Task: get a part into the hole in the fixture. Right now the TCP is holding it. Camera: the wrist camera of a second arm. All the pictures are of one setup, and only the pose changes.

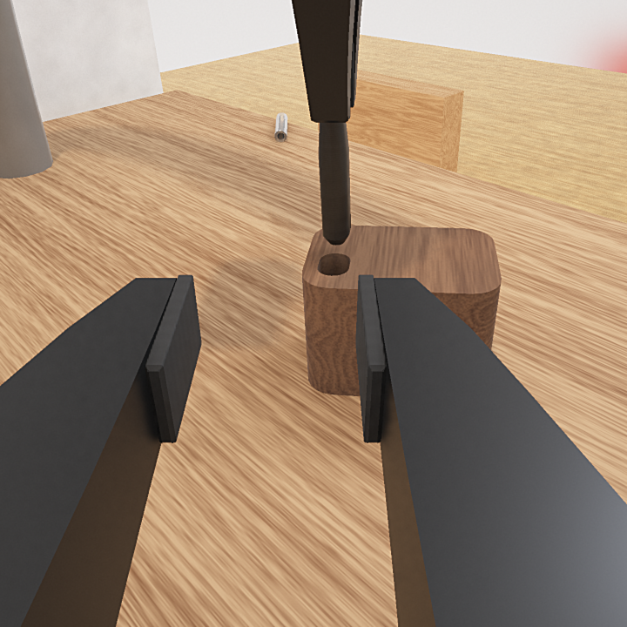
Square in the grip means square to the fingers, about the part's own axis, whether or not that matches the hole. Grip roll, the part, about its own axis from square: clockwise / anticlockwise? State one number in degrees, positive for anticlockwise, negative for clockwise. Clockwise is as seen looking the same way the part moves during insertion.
0
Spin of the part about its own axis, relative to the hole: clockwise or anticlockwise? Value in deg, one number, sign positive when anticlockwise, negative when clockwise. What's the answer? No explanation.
0
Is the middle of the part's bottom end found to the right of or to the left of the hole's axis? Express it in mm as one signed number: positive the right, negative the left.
1.5
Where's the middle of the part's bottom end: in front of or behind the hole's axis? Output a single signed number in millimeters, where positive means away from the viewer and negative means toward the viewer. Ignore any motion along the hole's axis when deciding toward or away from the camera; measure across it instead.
10.6
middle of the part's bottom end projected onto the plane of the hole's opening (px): (337, 250)

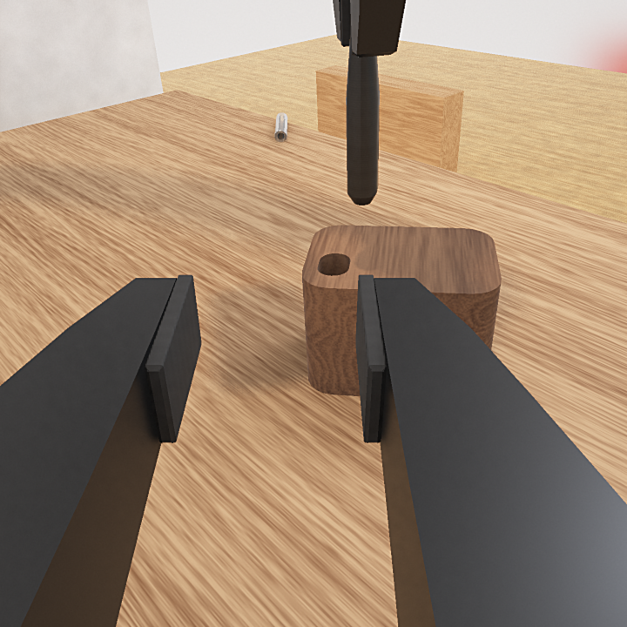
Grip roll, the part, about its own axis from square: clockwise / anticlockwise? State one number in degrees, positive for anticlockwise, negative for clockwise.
-19
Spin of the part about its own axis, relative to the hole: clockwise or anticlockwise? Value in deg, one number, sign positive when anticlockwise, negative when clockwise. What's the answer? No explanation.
0
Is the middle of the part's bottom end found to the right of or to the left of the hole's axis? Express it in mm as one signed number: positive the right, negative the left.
10.7
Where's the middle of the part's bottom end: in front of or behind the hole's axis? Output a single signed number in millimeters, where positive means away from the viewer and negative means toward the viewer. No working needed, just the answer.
-2.0
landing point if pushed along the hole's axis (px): (362, 266)

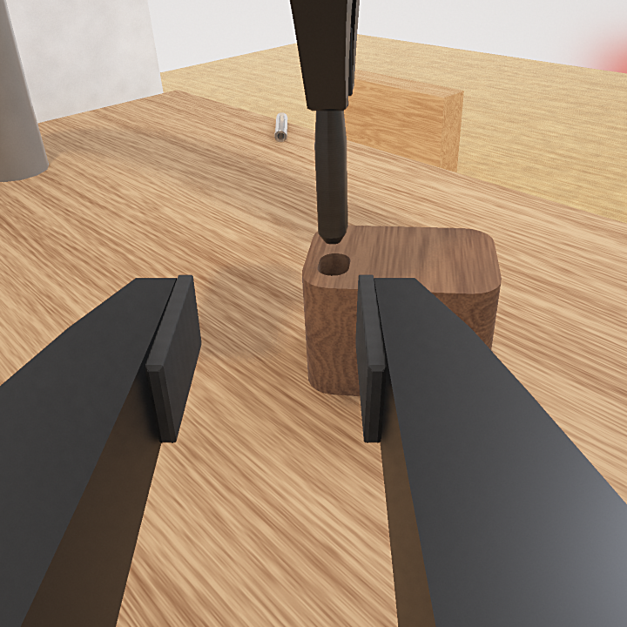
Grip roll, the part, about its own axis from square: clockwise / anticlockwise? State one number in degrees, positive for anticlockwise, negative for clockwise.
0
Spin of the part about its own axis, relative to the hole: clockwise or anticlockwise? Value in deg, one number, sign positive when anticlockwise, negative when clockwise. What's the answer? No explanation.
0
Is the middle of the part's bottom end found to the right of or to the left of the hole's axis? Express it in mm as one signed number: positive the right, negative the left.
0.0
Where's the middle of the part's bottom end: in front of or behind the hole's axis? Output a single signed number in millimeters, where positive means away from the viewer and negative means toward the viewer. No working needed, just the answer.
0.0
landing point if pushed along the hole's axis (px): (334, 264)

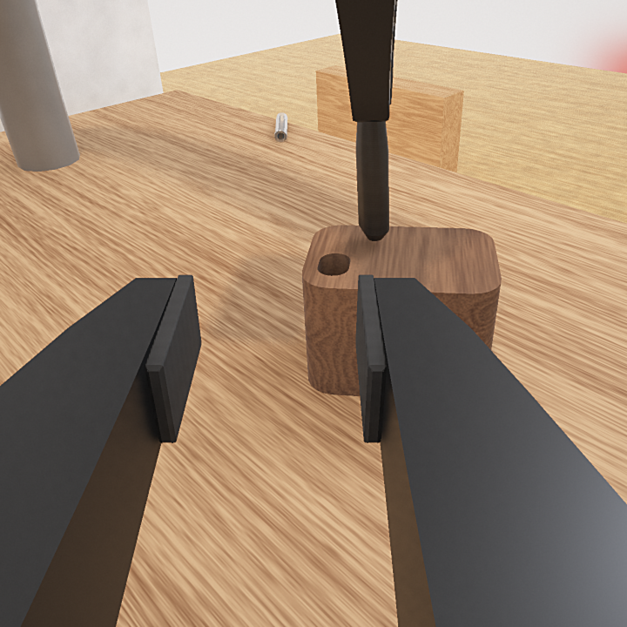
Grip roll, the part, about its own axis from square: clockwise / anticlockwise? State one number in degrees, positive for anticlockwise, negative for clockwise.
22
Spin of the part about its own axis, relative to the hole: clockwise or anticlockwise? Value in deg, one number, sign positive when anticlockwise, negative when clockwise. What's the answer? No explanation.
22
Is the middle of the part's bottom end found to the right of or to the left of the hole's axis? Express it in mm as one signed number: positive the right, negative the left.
15.4
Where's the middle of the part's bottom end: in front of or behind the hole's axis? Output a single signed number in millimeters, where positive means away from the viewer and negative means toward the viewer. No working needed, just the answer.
17.7
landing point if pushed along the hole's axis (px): (373, 242)

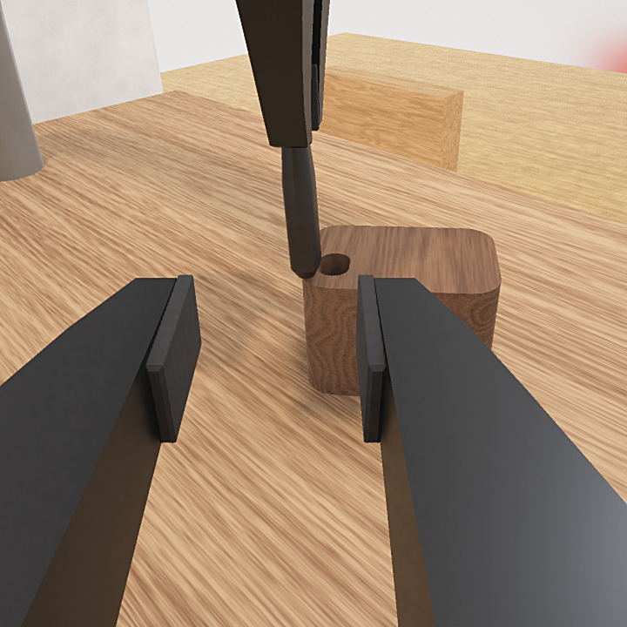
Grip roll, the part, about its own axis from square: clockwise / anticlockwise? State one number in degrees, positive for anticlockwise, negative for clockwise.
0
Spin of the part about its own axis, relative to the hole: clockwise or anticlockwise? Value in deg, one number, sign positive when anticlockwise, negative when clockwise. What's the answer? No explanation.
-2
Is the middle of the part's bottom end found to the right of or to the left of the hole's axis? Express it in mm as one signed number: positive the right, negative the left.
-10.1
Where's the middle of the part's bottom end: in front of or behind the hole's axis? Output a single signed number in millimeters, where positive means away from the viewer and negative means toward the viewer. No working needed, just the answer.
-8.4
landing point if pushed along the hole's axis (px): (307, 276)

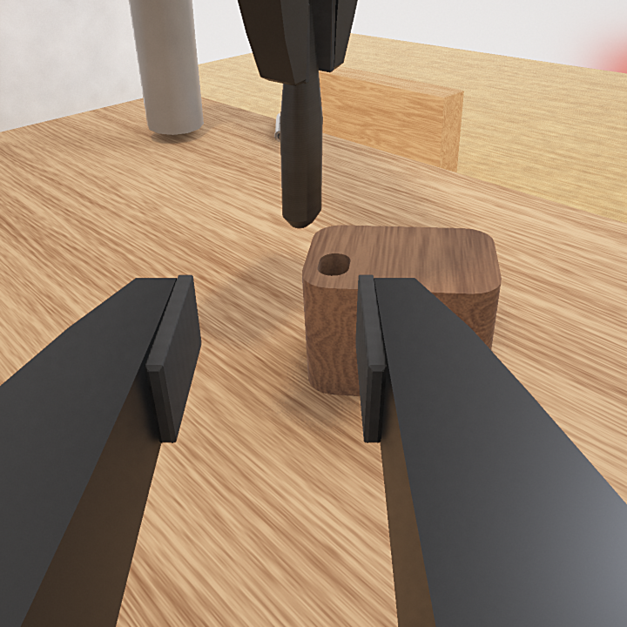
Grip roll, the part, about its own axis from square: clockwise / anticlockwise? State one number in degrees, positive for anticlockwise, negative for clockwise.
-1
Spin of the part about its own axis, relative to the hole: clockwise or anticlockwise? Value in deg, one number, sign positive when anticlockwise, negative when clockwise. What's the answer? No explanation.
-25
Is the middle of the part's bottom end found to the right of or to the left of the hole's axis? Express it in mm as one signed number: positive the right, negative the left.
-10.8
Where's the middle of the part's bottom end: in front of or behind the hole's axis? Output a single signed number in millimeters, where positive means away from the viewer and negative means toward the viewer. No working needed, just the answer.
-9.5
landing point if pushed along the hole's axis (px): (305, 278)

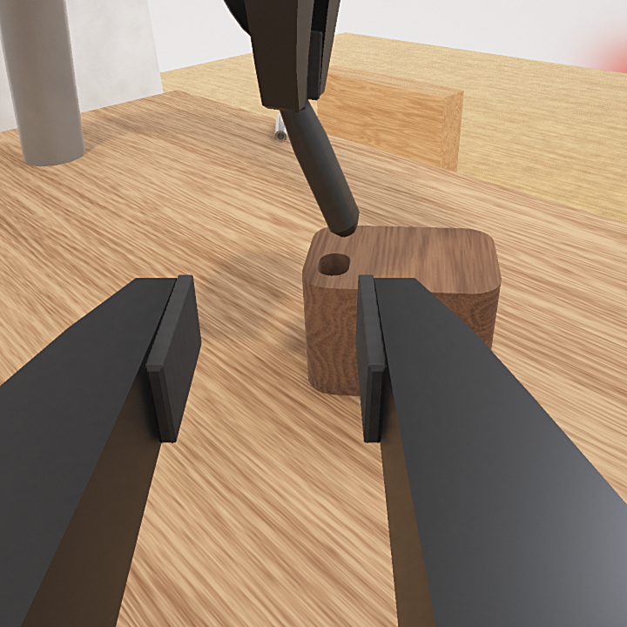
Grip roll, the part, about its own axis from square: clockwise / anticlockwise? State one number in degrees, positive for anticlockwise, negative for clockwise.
-2
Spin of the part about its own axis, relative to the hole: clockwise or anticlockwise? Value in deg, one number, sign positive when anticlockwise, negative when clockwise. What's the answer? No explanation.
-9
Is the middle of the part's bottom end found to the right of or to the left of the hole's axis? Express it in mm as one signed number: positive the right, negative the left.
5.7
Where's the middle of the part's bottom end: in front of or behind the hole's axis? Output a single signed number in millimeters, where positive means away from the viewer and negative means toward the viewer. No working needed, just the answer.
0.7
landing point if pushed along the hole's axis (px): (349, 263)

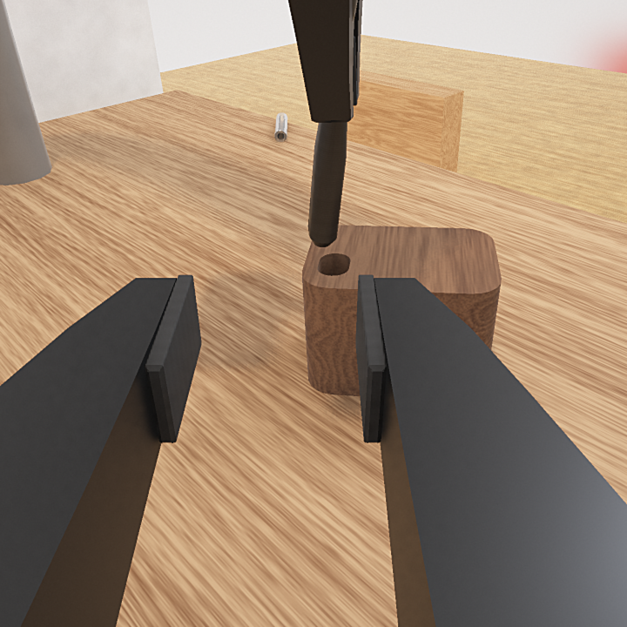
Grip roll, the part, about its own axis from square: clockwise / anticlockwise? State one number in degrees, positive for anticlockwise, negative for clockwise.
13
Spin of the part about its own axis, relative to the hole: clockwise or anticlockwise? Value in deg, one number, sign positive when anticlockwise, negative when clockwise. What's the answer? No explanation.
13
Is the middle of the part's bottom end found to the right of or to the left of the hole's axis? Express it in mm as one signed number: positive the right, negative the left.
-4.4
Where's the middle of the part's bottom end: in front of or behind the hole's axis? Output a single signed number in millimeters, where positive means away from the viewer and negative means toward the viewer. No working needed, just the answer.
0.8
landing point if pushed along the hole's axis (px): (322, 263)
